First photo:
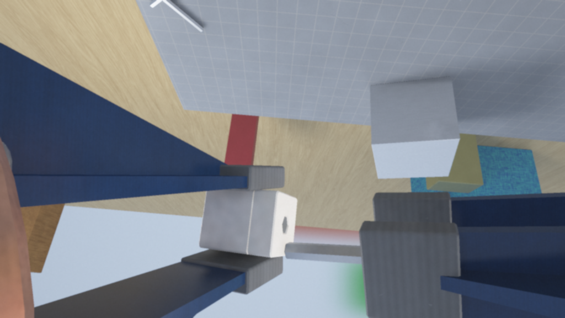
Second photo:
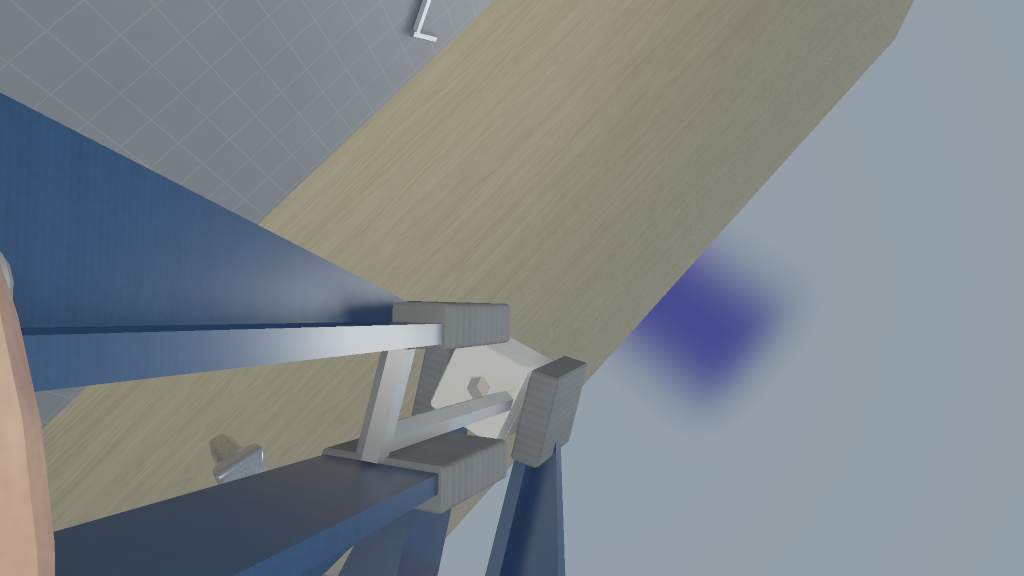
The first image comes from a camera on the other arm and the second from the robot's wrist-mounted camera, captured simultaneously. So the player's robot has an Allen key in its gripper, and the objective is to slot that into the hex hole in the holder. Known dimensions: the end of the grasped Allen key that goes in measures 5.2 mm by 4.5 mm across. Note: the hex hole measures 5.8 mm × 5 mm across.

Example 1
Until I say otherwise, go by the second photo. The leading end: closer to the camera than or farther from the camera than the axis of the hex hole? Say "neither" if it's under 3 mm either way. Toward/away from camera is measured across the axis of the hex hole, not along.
closer

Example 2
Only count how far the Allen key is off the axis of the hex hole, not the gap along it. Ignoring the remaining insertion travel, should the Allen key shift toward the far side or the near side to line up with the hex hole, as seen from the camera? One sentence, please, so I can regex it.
It should shift toward the far side.

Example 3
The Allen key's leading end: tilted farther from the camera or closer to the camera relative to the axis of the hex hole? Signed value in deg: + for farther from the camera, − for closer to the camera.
-5

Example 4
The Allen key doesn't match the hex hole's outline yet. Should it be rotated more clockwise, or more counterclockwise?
It should be rotated more clockwise.

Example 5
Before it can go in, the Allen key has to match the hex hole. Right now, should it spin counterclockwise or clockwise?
clockwise
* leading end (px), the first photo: [287, 250]
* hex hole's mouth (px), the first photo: [285, 224]
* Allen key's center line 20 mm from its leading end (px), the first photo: [351, 254]
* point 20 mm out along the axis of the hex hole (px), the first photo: [350, 231]
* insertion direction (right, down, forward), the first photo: [-0.94, -0.03, 0.35]
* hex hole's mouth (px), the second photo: [477, 388]
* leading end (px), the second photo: [504, 401]
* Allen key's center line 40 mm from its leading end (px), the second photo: [400, 433]
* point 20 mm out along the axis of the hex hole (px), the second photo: [437, 397]
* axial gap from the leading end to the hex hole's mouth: 0.9 mm
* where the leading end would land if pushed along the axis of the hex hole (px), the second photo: [505, 400]
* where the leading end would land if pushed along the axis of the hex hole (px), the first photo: [284, 249]
